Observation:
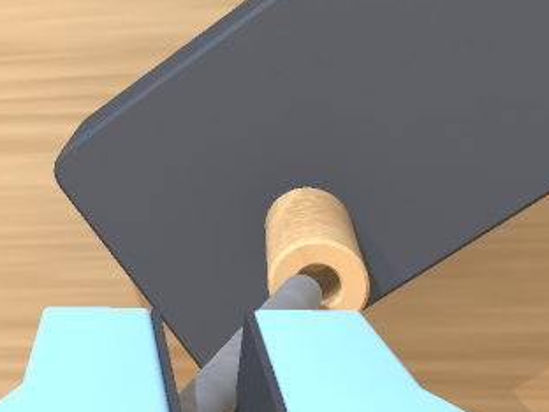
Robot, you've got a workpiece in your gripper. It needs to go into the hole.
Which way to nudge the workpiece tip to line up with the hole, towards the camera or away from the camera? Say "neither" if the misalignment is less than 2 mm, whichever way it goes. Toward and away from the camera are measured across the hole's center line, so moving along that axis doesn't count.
neither

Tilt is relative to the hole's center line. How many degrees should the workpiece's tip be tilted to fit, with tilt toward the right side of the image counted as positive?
-17°

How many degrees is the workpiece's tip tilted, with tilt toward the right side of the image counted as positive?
17°
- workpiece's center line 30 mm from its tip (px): (210, 397)
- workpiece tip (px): (302, 293)
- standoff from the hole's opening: 1 mm
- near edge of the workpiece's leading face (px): (299, 274)
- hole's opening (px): (318, 286)
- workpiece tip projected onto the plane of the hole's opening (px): (301, 291)
